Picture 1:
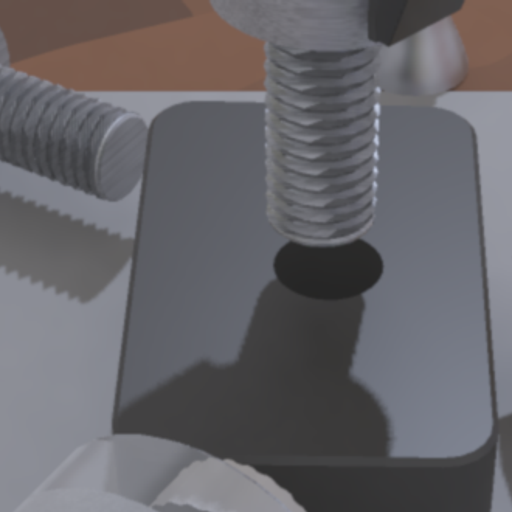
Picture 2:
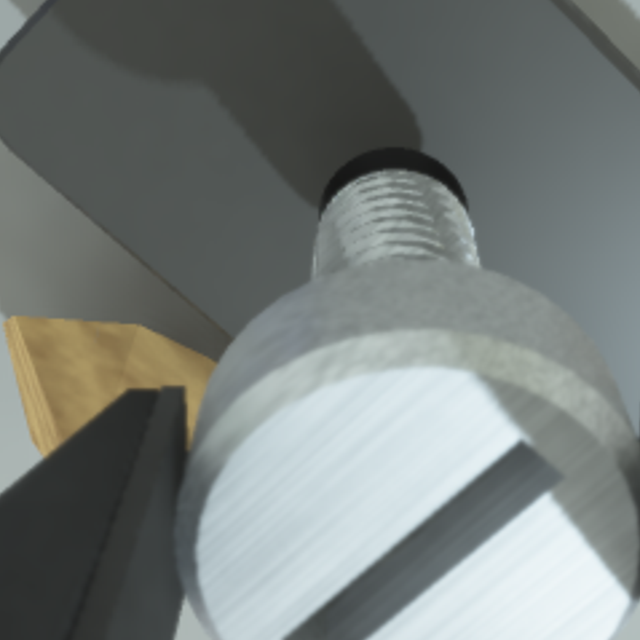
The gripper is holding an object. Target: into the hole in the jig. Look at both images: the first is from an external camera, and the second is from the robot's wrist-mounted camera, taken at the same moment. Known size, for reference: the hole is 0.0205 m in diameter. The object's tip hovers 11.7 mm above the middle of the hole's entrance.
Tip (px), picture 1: [321, 218]
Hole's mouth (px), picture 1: [328, 265]
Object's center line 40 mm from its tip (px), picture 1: [323, 15]
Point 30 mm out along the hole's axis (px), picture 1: [329, 127]
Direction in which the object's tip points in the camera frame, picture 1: [-0.06, 0.71, 0.70]
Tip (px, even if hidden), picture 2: [394, 239]
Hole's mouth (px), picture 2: [393, 218]
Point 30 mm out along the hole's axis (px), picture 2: [396, 322]
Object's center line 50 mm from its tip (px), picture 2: [414, 496]
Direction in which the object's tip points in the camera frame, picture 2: [-0.02, -0.33, 0.94]
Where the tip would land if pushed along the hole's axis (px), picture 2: [393, 205]
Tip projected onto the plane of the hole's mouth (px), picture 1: [320, 270]
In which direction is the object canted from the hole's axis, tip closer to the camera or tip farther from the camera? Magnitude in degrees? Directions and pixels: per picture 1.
Closer, 2°
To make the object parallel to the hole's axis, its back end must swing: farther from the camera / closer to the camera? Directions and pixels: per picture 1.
Closer
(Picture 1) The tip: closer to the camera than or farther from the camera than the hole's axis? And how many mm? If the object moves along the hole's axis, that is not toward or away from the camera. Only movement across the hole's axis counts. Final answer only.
Closer, 1.4 mm
